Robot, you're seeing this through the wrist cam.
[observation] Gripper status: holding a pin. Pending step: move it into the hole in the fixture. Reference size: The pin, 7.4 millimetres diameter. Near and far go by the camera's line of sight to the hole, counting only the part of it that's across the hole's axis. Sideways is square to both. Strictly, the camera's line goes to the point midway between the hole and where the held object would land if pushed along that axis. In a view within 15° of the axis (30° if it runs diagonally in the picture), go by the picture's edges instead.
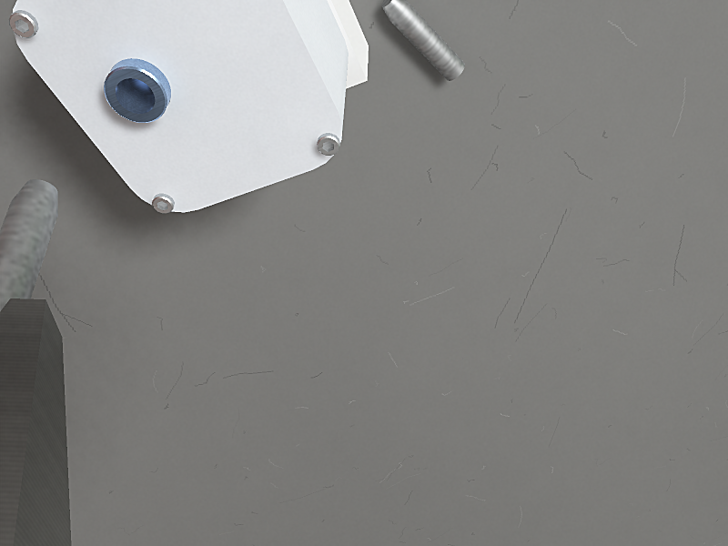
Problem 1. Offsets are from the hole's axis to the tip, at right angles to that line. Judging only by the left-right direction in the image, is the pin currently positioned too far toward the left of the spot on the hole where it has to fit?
Yes
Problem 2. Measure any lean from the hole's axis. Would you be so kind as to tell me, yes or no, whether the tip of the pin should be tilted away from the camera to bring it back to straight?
Yes
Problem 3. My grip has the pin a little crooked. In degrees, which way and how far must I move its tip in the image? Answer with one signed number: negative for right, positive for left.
-9°
